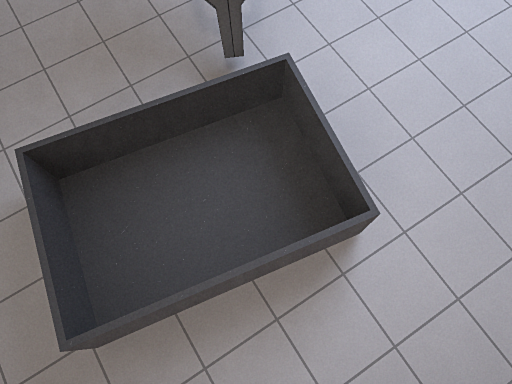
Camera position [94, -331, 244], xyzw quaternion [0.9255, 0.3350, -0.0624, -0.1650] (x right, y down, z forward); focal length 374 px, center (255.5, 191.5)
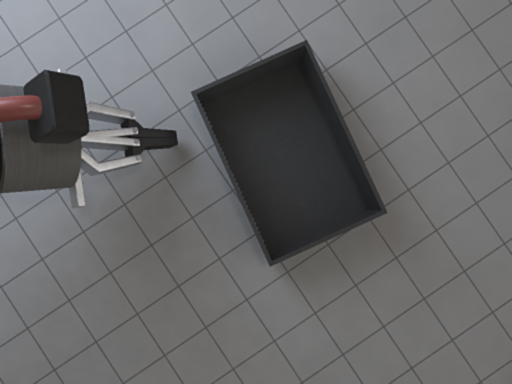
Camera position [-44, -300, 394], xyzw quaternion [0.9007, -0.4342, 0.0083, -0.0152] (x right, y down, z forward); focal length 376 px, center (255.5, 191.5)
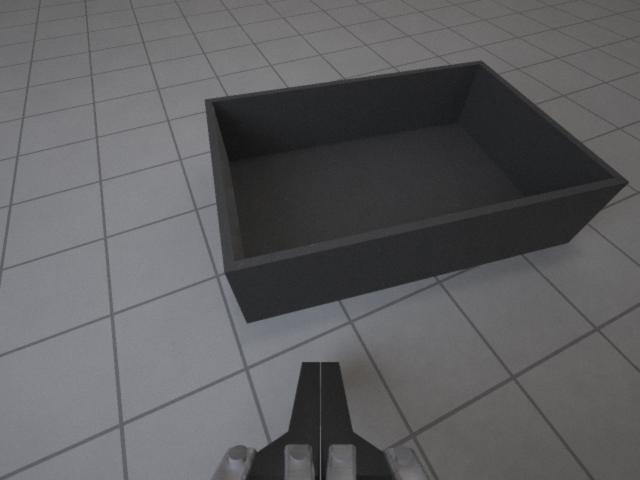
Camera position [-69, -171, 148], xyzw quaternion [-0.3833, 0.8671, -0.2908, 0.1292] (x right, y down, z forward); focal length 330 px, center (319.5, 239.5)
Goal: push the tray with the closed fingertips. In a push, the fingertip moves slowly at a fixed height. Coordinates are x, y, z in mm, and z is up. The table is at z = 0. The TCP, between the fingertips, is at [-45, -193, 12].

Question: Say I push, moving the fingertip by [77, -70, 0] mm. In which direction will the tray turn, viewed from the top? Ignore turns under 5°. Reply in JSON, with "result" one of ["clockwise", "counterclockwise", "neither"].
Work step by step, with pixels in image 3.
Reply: The push goes from [320, 383] to [321, 192].
In image 3, it goes mostly up.
The center of mass is at [381, 180].
The push's line passes left of the center of mass.
Pushing up, left of the center of mass, turns it clockwise.
Answer: {"result": "clockwise"}
